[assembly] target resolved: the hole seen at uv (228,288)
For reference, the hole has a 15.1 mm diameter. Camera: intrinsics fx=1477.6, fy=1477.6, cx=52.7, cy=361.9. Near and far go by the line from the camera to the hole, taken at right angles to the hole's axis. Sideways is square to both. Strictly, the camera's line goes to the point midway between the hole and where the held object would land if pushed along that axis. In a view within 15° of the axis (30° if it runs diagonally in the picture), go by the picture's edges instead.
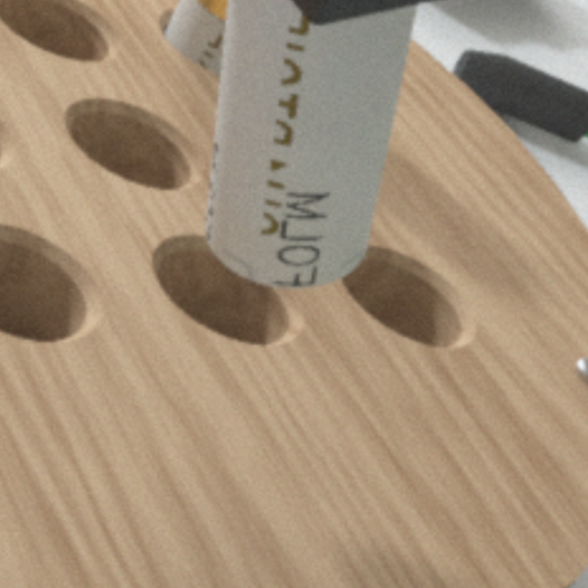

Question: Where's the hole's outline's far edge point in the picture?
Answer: [246, 256]
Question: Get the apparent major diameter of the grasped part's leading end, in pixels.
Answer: 162 px
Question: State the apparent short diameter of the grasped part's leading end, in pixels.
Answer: 107 px
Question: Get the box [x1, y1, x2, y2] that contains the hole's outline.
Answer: [162, 241, 293, 337]
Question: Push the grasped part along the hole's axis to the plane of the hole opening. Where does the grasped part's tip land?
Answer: [205, 372]
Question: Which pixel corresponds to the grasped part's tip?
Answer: [285, 235]
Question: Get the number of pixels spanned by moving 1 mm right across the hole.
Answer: 9.6
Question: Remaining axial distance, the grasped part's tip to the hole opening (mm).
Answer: 17.1 mm
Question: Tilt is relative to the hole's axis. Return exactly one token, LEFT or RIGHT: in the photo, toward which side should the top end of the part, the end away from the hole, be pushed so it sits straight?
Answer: RIGHT
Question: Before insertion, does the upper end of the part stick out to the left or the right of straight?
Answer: left
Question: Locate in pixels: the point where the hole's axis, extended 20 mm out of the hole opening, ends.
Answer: [316, 132]
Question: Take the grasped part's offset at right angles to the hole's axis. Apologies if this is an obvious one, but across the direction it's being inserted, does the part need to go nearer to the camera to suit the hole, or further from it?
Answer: further
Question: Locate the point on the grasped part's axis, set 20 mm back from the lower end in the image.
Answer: [315, 46]
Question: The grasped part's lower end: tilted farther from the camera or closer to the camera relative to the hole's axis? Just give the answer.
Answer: Farther
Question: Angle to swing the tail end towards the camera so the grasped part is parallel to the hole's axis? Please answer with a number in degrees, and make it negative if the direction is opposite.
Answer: -15
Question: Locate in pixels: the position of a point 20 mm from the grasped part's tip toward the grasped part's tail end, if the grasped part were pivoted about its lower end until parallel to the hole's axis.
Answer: [397, 45]
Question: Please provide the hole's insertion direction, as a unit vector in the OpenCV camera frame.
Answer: [-0.35, 0.72, 0.60]
